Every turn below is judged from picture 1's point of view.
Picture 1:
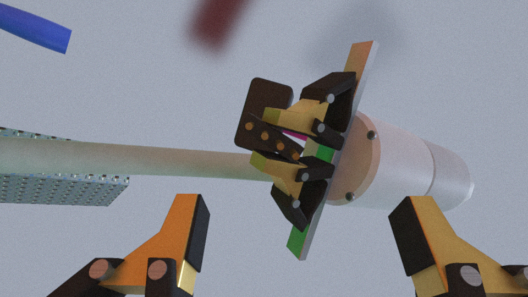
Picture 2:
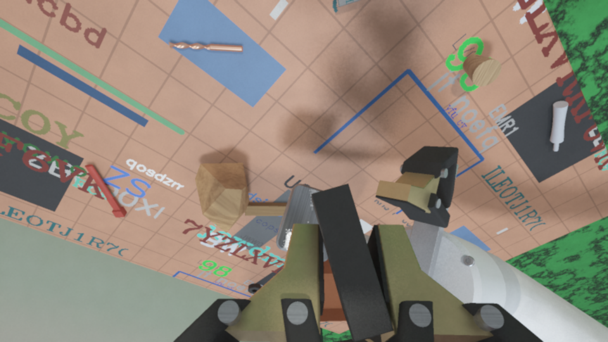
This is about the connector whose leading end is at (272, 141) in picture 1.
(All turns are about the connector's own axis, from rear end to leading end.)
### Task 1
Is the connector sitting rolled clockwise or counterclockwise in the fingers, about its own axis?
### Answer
clockwise
